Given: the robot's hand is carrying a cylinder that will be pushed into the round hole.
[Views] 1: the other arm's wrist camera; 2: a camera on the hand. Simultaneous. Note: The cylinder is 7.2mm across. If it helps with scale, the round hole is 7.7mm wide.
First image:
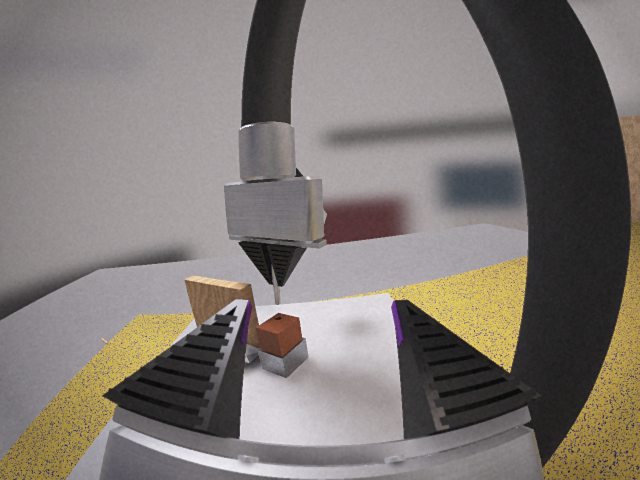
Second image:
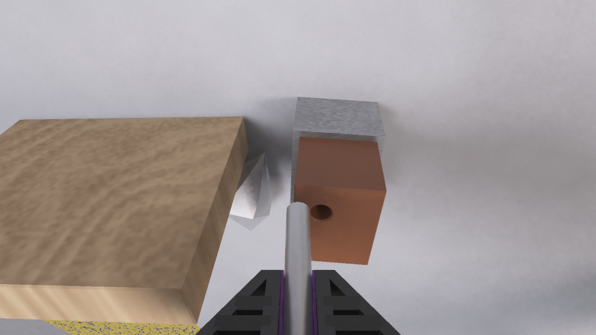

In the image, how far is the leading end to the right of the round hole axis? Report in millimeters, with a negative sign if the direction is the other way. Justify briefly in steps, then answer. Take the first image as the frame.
Leading end at [278, 303], round hole at [278, 318]
Gap along the axis ≈ 12.0 mm
Pushed straight in, it lands at [279, 312]
Its miss has a component of 2.5 px to the right
Scale that way ≈ 0.85 px/mm
Offset = 2.5 / 0.85 = 2.9 mm
Answer: 2.9

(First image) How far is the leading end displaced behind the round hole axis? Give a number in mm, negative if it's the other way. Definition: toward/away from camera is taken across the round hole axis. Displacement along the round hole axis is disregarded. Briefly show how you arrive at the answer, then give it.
The first image: leading end at [278, 303], round hole at [278, 318]
The second image: leading end at [298, 210], round hole at [320, 213]
Let g be the gap along the axis, d the offset away from the first image's camera, and s the offset to the right in the first image
s ≈ 2.9 mm
In the first image it looks 17.4 mm out along the axis: 0.89 g + 0.45 d = 17.4
In the second image it looks -0.8 mm out along the axis: 0.71 g - 0.54 d - 0.45 s = -0.8
Solving: g = 12.0 mm, d = 14.9 mm
Answer: 14.9

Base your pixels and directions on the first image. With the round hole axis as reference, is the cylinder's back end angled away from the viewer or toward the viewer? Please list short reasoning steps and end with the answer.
If it were straight, the cylinder would be seen about 66° from end-on
It's seen about 64° from end-on
Its back end leans 66 - 64 = 2° toward the viewer, so its leading end points away from the viewer
Answer: Toward

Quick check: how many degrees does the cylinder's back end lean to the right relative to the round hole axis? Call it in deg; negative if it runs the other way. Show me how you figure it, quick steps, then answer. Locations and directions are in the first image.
Leading end at [278, 303]
30 mm back along its center line: [275, 280]
If it were straight, that would be at [274, 280]
The difference has a component of 1.2 px to the right
At about 0.86 px/mm, that's 1.2 / 0.86 = 1.4 mm
Its back end leans asin(1.4 / 30) = 3° that way, so its leading end points to the left
Answer: 3
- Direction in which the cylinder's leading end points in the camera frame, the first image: [0.04, 0.98, 0.19]
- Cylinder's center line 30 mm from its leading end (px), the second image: [298, 297]
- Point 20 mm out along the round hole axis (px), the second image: [320, 259]
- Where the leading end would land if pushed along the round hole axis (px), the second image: [300, 185]

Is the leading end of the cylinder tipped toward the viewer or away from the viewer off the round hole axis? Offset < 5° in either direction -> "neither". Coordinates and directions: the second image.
neither

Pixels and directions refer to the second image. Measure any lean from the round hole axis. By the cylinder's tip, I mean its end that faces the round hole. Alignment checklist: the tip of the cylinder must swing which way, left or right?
right
